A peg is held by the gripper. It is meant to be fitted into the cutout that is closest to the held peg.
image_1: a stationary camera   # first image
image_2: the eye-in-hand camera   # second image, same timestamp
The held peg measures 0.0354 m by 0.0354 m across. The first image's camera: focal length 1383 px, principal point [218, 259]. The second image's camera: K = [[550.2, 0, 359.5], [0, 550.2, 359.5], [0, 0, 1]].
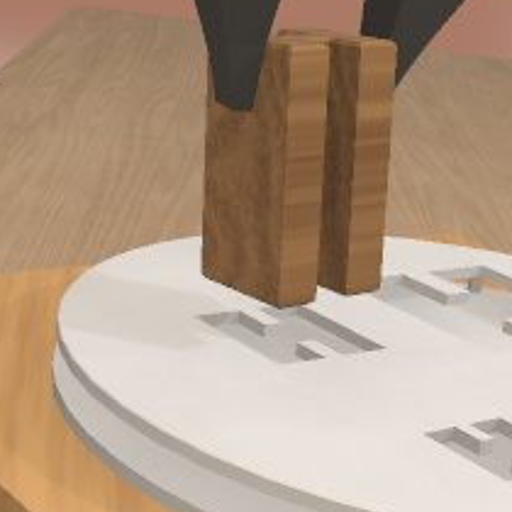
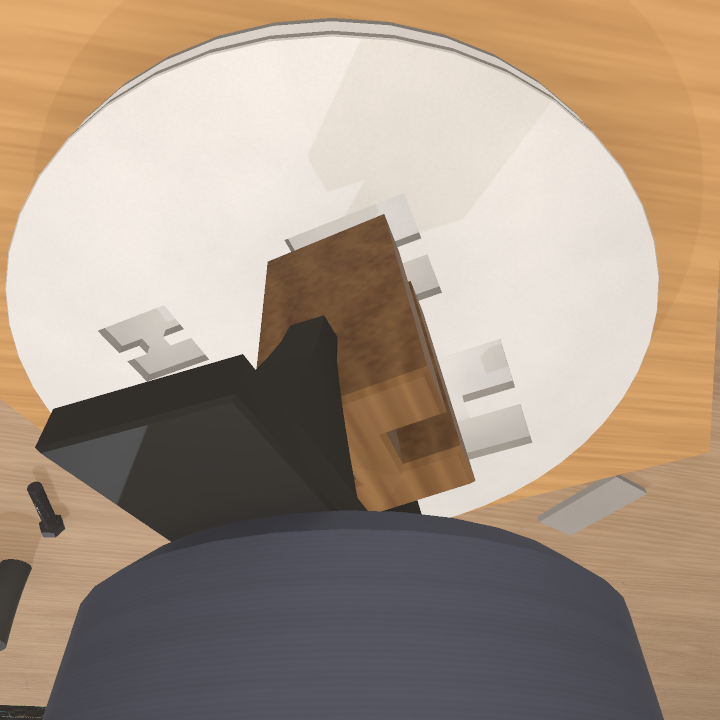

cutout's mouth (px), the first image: [289, 332]
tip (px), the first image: [289, 284]
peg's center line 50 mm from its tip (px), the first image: [298, 105]
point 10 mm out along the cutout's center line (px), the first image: [294, 299]
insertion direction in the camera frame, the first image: [-0.12, 0.95, 0.28]
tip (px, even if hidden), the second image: [348, 286]
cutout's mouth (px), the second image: [366, 267]
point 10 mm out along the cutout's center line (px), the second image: [368, 285]
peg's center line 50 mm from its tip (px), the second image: [363, 398]
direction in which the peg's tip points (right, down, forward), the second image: [-0.08, -0.62, 0.78]
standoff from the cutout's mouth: 16.2 mm
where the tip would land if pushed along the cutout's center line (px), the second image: [347, 256]
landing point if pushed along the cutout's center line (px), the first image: [281, 339]
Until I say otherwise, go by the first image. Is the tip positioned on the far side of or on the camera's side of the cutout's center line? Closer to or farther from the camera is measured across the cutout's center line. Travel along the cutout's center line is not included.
camera's side
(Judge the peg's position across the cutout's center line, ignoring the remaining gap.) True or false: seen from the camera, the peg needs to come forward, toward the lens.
False
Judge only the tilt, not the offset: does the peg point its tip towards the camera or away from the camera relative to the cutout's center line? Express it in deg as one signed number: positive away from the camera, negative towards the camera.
-1
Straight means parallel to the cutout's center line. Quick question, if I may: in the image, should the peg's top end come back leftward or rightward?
It should come back 5° rightward.
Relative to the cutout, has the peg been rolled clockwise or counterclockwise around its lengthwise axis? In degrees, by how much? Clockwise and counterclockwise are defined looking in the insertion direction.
clockwise, 1°
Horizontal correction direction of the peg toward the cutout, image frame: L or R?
R
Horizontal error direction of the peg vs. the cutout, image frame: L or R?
L
